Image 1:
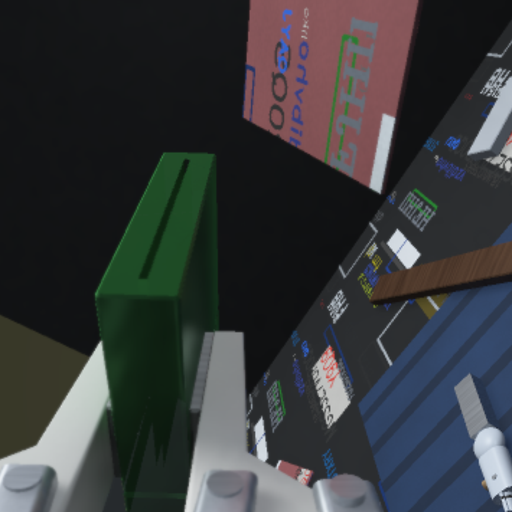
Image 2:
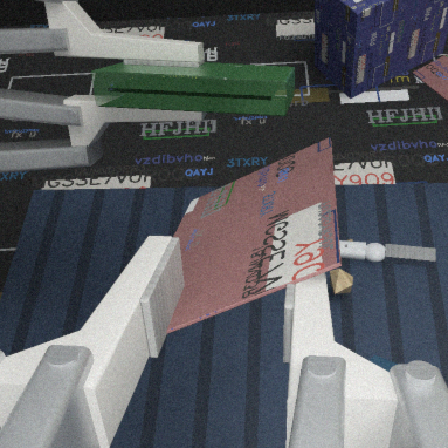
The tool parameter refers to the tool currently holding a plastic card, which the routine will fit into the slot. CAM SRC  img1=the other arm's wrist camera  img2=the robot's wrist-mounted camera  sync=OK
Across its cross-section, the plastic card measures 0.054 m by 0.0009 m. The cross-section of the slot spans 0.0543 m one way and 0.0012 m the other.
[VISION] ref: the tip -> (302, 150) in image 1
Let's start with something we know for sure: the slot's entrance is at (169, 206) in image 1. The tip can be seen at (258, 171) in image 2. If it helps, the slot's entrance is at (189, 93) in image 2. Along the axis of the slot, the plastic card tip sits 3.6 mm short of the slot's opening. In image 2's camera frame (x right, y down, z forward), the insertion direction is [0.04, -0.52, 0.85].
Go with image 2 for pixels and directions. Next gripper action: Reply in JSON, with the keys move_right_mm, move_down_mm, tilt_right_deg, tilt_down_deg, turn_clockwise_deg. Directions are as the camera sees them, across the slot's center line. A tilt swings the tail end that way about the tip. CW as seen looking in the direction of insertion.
{"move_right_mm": -22.3, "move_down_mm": -24.0, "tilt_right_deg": -2, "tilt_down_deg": -4, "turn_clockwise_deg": 27}
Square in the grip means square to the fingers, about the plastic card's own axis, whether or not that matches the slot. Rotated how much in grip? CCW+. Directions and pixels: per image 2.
+27°
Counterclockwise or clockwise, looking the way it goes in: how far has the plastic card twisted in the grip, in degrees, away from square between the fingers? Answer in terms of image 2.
counterclockwise, 27 degrees
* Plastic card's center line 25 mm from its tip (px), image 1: (320, 1)
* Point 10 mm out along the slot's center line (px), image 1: (165, 145)
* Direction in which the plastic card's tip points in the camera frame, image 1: [-0.10, 0.82, 0.56]
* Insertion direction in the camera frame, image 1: [-0.03, 0.81, 0.59]
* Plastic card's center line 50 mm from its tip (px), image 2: (241, 235)
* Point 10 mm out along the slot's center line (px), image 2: (181, 98)
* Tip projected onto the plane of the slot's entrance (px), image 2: (260, 168)
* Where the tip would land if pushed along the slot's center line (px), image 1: (301, 168)
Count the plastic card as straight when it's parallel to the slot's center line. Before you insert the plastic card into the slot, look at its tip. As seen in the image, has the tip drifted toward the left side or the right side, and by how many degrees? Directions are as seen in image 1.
The left side, 4 degrees
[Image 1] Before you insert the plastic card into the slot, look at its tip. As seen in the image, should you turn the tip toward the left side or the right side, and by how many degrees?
The right side, 4 degrees
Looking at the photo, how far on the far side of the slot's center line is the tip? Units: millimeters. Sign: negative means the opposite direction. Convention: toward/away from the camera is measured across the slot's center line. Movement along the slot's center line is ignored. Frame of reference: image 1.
22.4
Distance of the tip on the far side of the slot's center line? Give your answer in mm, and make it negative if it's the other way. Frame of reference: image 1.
22.4
